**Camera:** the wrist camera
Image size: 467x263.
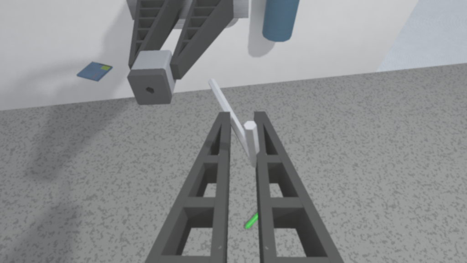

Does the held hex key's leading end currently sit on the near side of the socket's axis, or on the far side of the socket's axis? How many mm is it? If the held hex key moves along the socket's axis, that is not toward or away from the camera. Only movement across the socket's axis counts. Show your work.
Tip at (211, 81), socket at (149, 90)
Gap along the axis ≈ 0.6 mm
Pushed straight in, it lands at (211, 80)
Its miss has a component of 25.4 px to the near side
Scale that way ≈ 1.67 px/mm
Offset = 25.4 / 1.67 = 15.2 mm
Answer: 15.2 mm to the near side

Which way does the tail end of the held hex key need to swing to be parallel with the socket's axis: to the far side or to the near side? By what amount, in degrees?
7° to the far side

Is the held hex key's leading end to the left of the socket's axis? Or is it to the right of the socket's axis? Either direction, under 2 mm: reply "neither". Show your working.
Tip at (211, 81), socket at (149, 90)
Gap along the axis ≈ 0.6 mm
Pushed straight in, it lands at (211, 80)
Its miss has a component of 57.9 px right
Scale that way ≈ 2.13 px/mm
Offset = 57.9 / 2.13 = 27.2 mm
Answer: right

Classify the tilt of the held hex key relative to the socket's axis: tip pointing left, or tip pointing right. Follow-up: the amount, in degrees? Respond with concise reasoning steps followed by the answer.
Tip at (211, 81)
50 mm back along its center line: (254, 159)
If it were straight, that would be at (204, 168)
The difference has a component of 44.7 px right
At about 2.87 px/mm, that's 44.7 / 2.87 = 15.6 mm
Its tail end leans asin(15.6 / 50) = 18° that way, so its tip points left
Answer: 18° left

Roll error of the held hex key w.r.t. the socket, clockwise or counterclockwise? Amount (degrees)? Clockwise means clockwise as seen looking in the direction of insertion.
Unclear from this view: probably between 15° clockwise and 26° counterclockwise. A closer look or another angle would help.

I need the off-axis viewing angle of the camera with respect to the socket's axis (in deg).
40

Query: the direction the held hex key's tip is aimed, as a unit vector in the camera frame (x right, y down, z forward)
[-0.35, -0.66, 0.66]

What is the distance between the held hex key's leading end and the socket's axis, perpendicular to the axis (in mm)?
31.2
